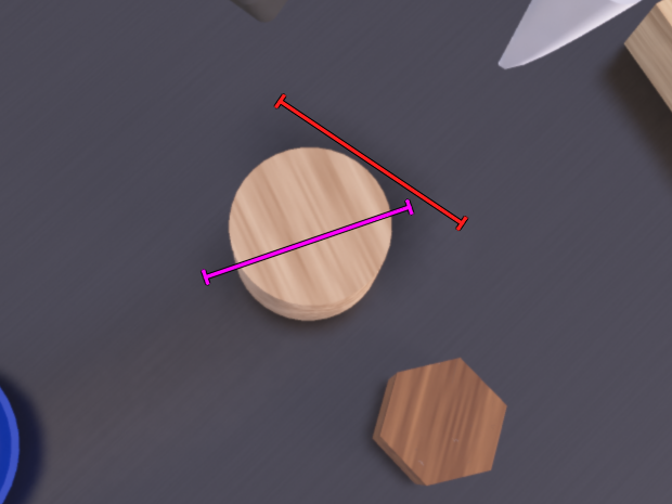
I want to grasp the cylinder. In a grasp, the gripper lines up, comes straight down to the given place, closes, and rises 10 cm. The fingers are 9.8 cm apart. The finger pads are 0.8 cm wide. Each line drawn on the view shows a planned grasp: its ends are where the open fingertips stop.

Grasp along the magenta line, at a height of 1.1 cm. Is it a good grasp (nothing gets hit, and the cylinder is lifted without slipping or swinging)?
Yes.
